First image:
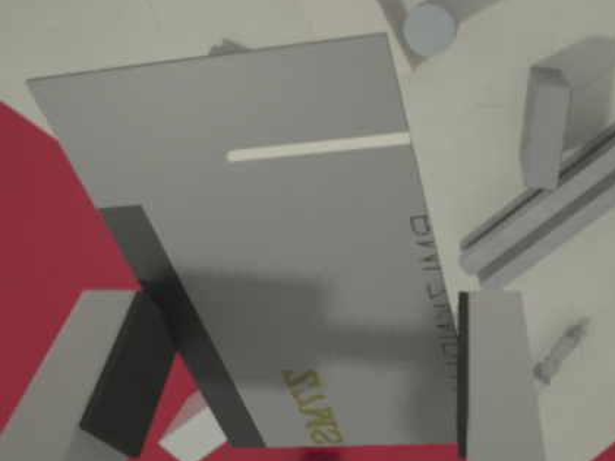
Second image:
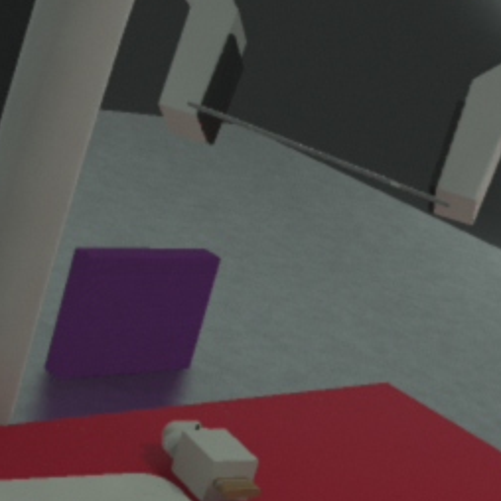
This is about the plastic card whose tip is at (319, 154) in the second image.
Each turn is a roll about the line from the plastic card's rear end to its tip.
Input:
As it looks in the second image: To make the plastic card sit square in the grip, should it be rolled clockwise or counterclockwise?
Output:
counterclockwise
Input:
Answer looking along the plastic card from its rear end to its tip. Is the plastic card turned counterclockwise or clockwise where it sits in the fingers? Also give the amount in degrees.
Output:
counterclockwise, 5°
